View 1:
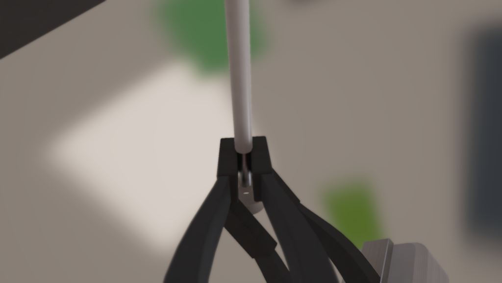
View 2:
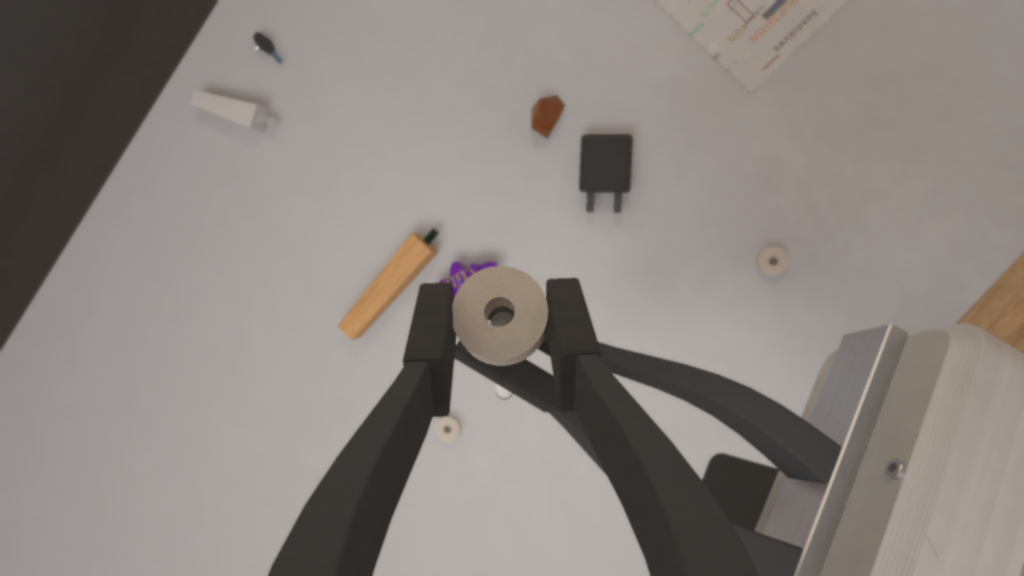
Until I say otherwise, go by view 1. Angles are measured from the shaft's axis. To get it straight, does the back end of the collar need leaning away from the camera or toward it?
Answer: Toward the camera
